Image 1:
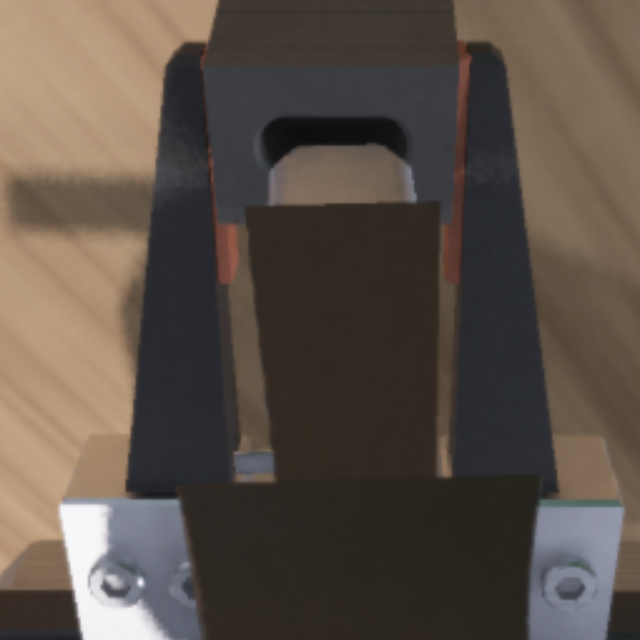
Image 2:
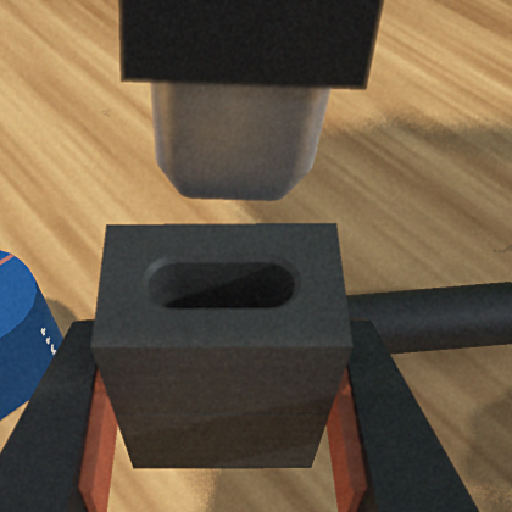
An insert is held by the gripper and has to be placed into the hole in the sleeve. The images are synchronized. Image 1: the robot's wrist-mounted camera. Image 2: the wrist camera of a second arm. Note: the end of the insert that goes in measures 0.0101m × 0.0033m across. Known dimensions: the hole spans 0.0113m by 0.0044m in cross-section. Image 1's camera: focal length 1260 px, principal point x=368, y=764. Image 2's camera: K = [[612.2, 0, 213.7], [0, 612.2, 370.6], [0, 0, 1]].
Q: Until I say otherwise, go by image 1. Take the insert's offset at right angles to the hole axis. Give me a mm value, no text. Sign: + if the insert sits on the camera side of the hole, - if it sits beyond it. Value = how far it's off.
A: 2.3
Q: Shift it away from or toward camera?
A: Away
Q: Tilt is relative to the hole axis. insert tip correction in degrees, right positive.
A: 3.1
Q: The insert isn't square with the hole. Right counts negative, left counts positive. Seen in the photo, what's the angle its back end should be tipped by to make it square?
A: 3.1°
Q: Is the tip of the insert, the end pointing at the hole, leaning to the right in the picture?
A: No
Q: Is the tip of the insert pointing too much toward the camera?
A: Yes
